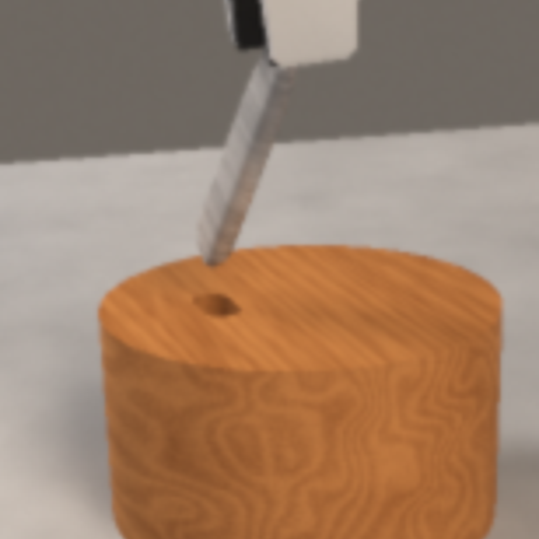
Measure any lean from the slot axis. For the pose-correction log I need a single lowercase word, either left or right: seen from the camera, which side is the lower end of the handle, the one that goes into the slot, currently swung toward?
left

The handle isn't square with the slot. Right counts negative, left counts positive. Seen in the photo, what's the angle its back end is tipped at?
-18.5°

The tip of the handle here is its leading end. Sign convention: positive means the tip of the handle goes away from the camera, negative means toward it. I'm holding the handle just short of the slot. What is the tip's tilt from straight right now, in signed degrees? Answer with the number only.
22.3

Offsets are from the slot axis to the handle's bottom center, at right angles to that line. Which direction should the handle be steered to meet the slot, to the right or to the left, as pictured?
It should be steered to the right.

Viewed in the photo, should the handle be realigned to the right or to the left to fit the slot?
Right

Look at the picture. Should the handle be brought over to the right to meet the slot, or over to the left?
right
